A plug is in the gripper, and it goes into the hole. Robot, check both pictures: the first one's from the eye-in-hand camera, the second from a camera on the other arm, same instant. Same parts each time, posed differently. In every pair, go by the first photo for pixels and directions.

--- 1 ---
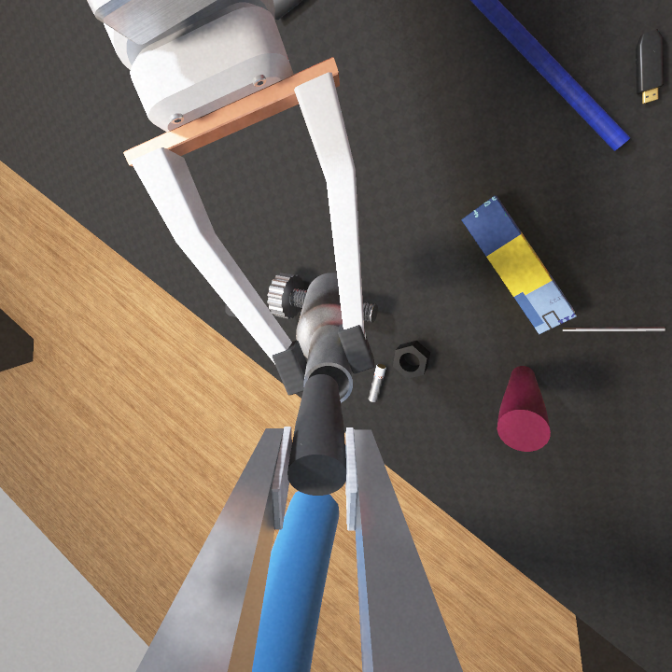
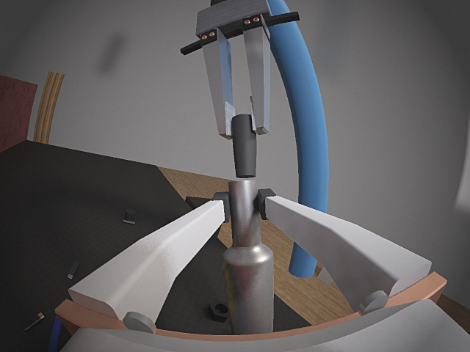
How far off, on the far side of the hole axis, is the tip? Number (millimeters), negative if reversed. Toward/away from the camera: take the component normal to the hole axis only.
+0.3
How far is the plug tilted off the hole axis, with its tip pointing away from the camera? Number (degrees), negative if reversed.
-8
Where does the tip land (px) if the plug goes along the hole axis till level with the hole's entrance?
(321, 384)
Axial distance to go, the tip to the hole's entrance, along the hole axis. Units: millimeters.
2.7 mm

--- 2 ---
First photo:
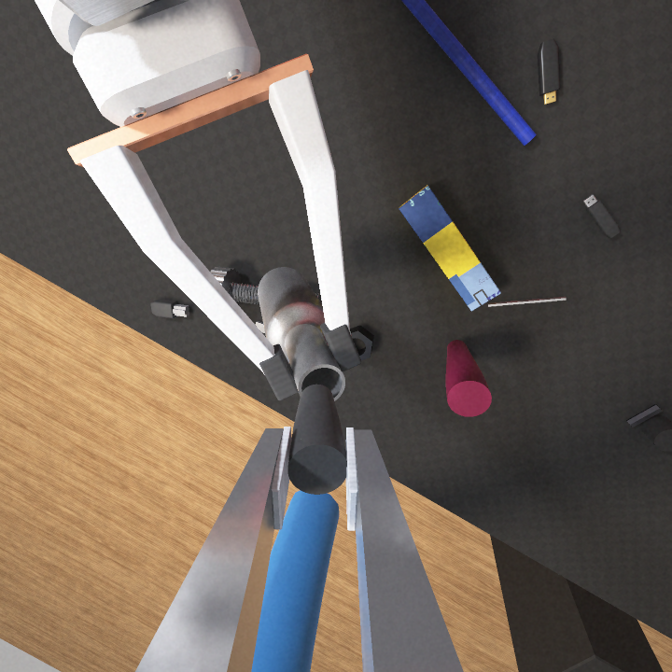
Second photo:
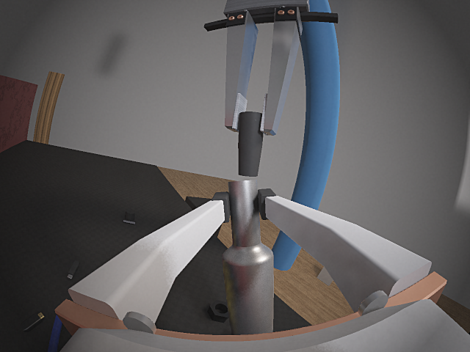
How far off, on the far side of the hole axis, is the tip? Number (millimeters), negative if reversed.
+2.8
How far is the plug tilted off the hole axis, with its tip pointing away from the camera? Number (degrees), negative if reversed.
+8
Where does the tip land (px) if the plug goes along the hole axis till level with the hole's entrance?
(315, 394)
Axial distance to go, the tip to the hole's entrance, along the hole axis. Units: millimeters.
3.7 mm

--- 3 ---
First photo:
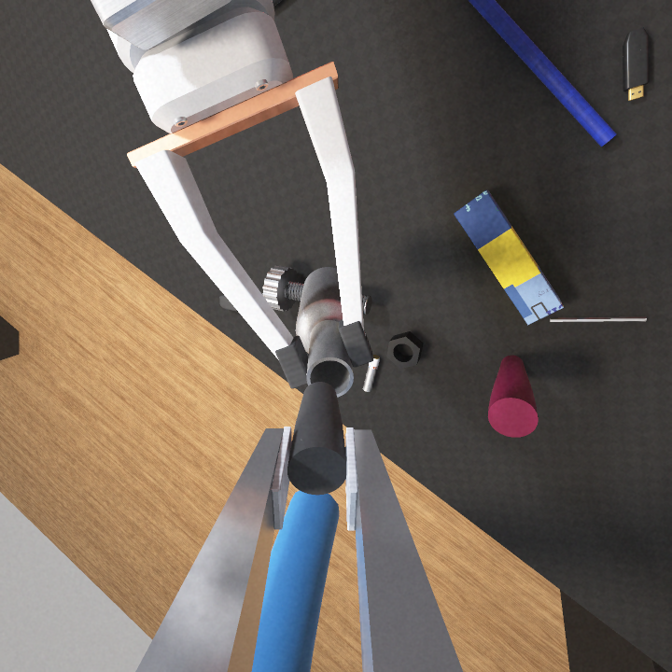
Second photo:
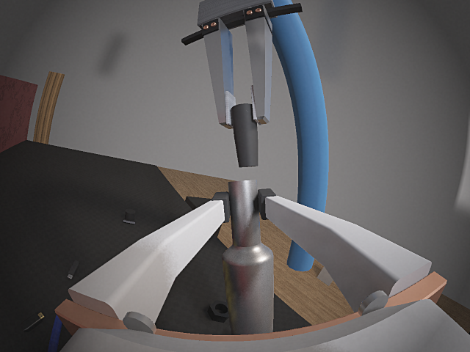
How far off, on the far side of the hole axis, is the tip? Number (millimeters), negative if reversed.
+3.1
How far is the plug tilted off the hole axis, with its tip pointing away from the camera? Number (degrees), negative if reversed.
+2
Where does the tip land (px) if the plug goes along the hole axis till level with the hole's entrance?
(320, 384)
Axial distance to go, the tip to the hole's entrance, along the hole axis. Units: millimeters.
10.0 mm
